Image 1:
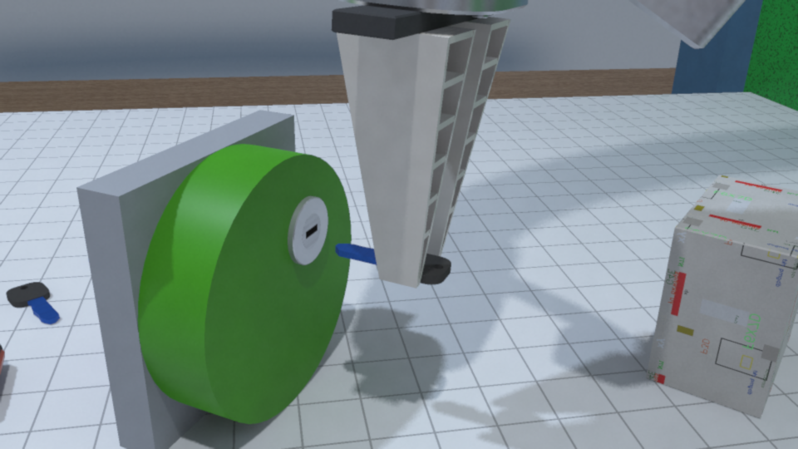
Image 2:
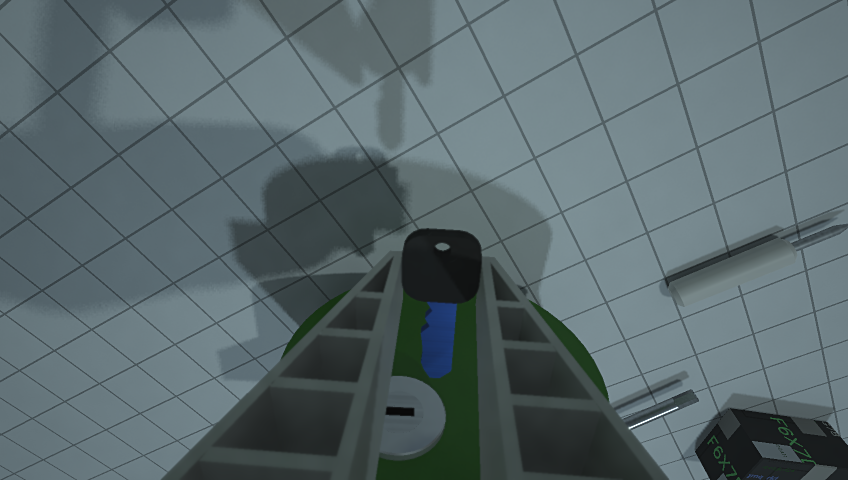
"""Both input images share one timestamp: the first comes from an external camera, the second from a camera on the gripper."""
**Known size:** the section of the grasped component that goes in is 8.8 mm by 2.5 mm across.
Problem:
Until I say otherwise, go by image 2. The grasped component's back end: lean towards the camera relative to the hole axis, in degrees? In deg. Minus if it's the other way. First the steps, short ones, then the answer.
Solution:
Tip at (434, 374)
30 mm back along its center line: (440, 285)
If it were straight, that would be at (444, 287)
The difference has a component of 2.3 px further from the camera
At about 2.47 px/mm, that's 2.3 / 2.47 = 0.9 mm
Its back end leans asin(0.9 / 30) = 2° that way, so its tip points nearer to the camera
=> -2

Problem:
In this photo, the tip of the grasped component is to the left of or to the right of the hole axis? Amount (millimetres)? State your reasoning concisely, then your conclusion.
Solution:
Tip at (434, 374), hole at (398, 411)
Gap along the axis ≈ 16.5 mm
Pushed straight in, it lands at (430, 413)
Its miss has a component of 31.6 px to the right
Scale that way ≈ 3.39 px/mm
Offset = 31.6 / 3.39 = 9.3 mm
=> right, 9.3 mm

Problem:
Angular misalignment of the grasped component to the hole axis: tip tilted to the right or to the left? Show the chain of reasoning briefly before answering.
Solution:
Tip at (434, 374)
30 mm back along its center line: (440, 285)
If it were straight, that would be at (444, 287)
The difference has a component of 4.5 px to the left
At about 4.09 px/mm, that's 4.5 / 4.09 = 1.1 mm
Its back end leans asin(1.1 / 30) = 2° that way, so its tip points to the right
=> right
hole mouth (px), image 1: (311, 231)
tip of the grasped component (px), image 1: (336, 247)
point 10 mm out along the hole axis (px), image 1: (333, 235)
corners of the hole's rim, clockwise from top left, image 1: (305, 232), (317, 223), (317, 230), (305, 239)
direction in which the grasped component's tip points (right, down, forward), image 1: [-0.93, -0.20, 0.32]
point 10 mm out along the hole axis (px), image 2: (400, 388)
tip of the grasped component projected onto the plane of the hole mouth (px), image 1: (299, 239)

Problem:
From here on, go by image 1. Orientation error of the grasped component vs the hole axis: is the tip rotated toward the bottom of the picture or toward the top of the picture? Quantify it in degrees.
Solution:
up, 1°
